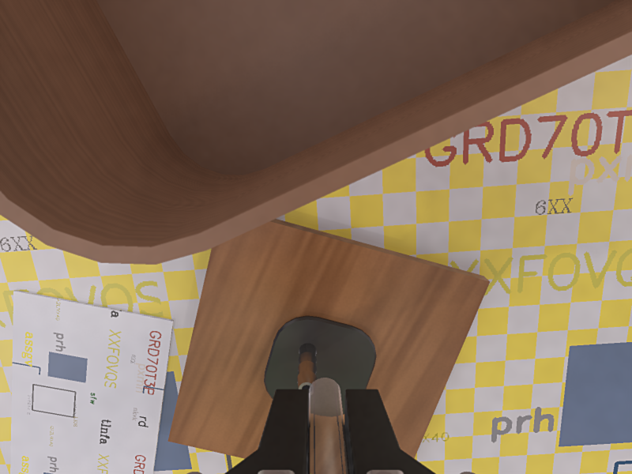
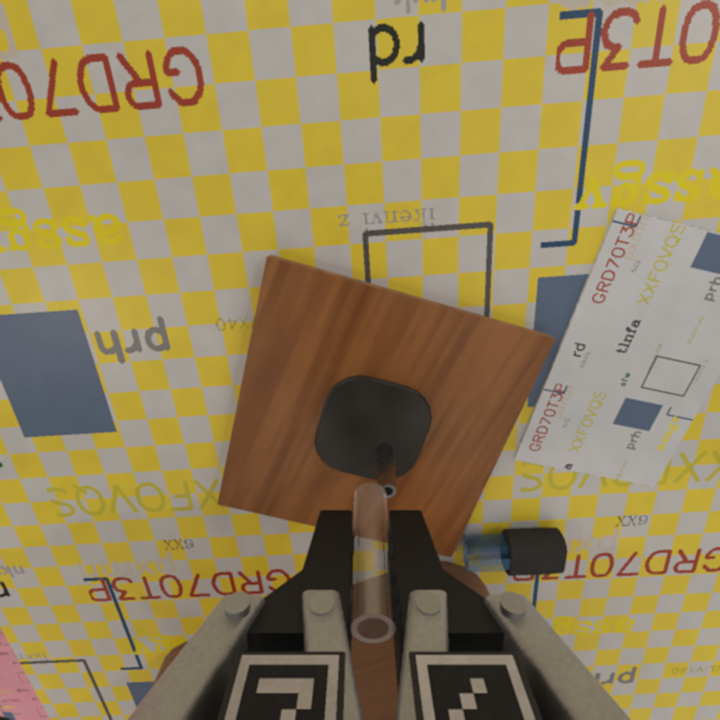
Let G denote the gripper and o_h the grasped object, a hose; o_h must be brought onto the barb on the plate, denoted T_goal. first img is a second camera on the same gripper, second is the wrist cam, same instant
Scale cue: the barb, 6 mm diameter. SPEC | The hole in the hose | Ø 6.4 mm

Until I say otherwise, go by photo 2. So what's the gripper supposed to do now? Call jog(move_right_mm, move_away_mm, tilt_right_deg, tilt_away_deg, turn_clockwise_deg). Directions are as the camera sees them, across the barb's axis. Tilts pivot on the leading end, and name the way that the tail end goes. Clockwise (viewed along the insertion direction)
jog(5.2, 0.2, 0, -3, 0)
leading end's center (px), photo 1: [324, 391]
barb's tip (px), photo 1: [306, 389]
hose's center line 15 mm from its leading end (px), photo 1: [326, 426]
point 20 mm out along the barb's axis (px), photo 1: [305, 441]
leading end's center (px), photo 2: [370, 494]
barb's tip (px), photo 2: [388, 491]
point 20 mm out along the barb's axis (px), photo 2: [393, 545]
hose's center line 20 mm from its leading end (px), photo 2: [371, 552]
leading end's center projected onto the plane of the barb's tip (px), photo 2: [370, 491]
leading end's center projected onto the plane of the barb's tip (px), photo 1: [324, 388]
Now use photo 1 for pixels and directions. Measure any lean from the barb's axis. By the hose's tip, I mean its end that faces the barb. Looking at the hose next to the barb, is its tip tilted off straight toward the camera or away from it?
Its tip is tilted off away from the camera.
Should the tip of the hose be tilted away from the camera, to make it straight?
No
